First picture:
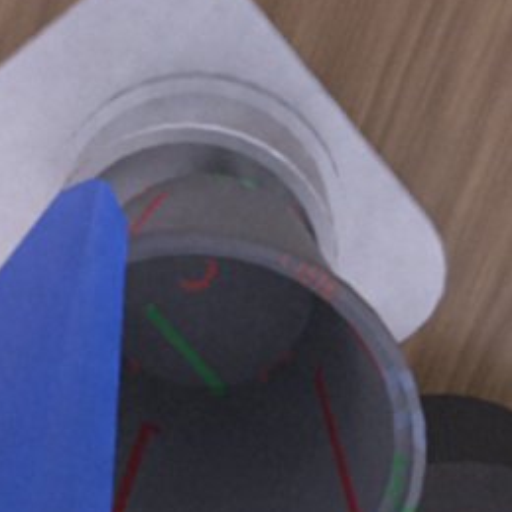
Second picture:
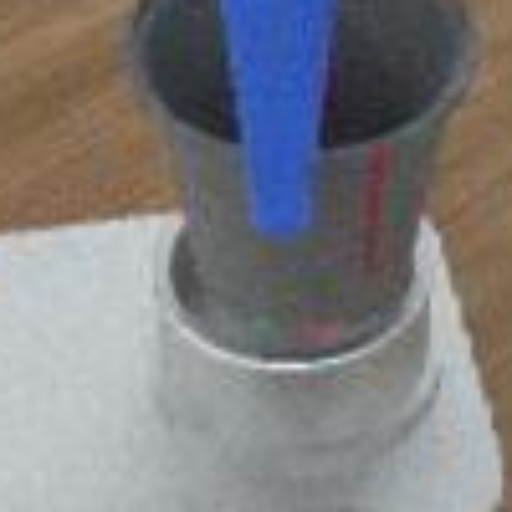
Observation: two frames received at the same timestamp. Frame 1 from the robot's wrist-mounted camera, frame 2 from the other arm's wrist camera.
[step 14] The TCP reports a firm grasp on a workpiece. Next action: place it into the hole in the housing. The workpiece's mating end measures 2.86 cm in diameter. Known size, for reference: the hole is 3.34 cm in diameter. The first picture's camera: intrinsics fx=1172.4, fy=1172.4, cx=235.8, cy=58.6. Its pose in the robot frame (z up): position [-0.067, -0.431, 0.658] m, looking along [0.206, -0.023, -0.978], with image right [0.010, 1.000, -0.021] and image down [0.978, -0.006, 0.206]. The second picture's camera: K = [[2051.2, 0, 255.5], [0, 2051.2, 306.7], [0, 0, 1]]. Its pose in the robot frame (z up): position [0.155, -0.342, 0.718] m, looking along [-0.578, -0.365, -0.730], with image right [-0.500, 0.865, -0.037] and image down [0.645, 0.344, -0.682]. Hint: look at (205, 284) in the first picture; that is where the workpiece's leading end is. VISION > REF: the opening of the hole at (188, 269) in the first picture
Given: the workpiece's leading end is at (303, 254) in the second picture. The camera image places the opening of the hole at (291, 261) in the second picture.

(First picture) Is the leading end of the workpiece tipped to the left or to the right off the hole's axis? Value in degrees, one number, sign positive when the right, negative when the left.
-1
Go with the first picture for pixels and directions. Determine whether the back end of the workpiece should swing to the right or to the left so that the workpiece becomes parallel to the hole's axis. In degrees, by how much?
1 degree left
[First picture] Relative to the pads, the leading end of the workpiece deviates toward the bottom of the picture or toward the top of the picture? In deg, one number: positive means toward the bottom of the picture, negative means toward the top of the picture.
-1
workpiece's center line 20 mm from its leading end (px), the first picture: (199, 360)
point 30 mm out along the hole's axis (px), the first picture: (169, 383)
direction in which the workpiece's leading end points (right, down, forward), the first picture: [0.01, -0.22, 0.98]
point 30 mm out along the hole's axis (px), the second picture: (286, 93)
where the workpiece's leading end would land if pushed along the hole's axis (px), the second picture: (304, 270)
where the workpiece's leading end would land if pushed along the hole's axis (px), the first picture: (206, 274)
